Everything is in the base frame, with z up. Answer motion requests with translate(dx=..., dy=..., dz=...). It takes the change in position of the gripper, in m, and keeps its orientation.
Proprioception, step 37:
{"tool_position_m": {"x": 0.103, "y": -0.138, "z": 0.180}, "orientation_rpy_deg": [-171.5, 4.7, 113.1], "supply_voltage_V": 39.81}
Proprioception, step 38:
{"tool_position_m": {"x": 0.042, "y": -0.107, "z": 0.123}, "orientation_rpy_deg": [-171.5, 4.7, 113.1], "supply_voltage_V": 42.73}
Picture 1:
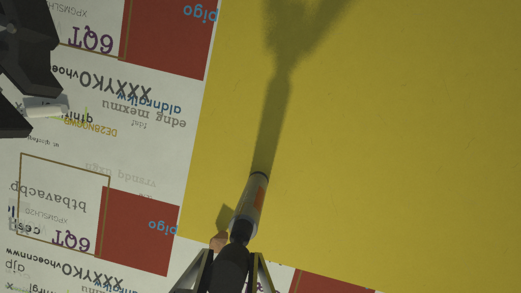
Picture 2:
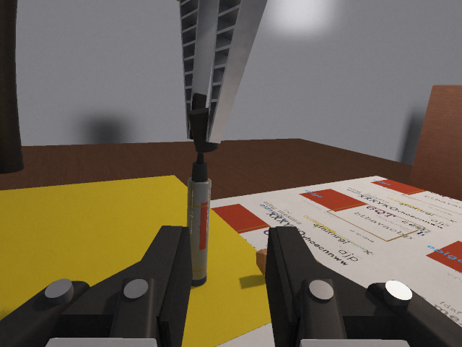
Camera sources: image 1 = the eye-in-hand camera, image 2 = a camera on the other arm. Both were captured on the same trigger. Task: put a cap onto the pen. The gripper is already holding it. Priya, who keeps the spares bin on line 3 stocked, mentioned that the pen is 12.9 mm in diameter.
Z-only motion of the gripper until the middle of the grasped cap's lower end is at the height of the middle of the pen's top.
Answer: translate(dx=0.000, dy=0.000, dz=-0.002)
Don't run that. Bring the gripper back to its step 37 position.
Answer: translate(dx=0.061, dy=-0.031, dz=0.057)
